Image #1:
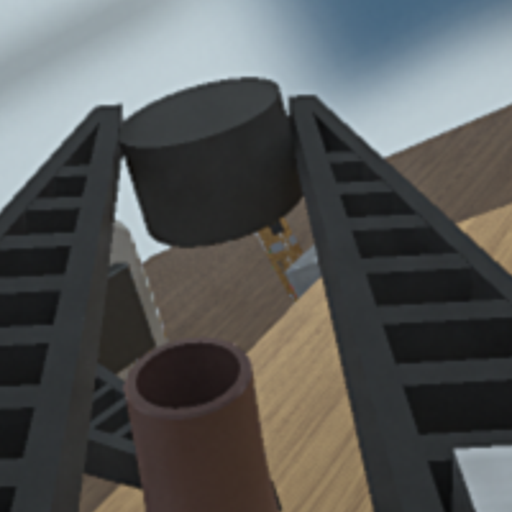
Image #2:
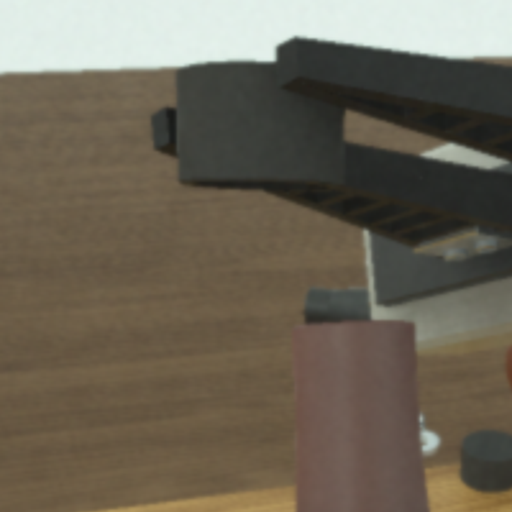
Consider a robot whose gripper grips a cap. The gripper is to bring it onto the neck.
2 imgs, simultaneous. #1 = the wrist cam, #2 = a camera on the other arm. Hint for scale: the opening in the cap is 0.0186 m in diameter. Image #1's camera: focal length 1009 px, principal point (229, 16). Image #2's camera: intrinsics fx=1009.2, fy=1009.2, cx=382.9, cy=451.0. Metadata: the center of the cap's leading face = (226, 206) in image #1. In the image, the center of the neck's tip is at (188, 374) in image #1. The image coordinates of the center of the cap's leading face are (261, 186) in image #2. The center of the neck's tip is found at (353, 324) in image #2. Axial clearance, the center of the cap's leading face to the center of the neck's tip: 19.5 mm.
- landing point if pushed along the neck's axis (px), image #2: (269, 328)
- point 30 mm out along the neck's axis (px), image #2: (342, 105)
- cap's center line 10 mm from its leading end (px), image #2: (261, 110)
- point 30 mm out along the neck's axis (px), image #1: (153, 170)

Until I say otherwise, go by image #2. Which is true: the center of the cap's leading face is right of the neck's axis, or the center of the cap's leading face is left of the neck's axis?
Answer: left

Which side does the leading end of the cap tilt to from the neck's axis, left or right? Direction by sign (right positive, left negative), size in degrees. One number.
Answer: -3

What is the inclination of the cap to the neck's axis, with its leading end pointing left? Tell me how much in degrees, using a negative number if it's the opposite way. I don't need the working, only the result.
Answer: 3

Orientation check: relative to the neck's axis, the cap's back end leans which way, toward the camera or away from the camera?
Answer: toward

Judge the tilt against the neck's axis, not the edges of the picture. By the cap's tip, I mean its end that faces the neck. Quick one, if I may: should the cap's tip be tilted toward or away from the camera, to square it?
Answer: Toward
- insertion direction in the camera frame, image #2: [0.05, 1.00, 0.07]
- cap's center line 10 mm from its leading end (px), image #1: (206, 139)
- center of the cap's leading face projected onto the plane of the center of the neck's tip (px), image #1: (244, 329)
